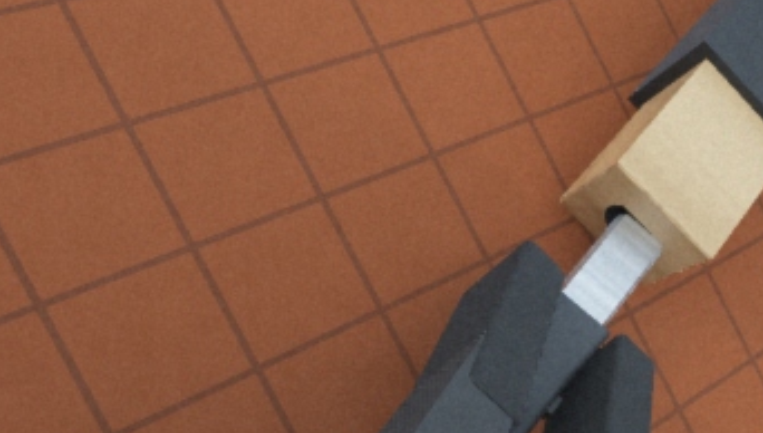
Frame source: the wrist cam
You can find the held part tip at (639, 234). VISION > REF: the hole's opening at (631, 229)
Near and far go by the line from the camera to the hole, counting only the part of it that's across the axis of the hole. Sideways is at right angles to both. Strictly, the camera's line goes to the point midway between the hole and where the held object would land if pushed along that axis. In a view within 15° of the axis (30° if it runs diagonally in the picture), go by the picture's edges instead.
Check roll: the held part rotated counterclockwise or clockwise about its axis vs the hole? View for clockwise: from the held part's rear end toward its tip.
counterclockwise
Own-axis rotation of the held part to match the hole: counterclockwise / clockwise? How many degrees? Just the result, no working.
9 degrees clockwise
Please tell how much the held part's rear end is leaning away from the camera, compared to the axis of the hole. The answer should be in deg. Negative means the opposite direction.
0
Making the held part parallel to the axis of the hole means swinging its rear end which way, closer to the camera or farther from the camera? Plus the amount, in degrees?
0 degrees
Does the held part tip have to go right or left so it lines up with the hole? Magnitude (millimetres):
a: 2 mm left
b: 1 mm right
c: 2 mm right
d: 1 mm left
a
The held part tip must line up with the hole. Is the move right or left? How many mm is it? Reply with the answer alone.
2 mm left
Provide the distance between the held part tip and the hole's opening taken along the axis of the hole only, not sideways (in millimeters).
0
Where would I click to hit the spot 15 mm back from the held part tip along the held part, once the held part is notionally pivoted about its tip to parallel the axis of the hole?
(589, 296)
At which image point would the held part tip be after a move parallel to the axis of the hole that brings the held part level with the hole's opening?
(639, 233)
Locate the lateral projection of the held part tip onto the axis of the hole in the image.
(631, 230)
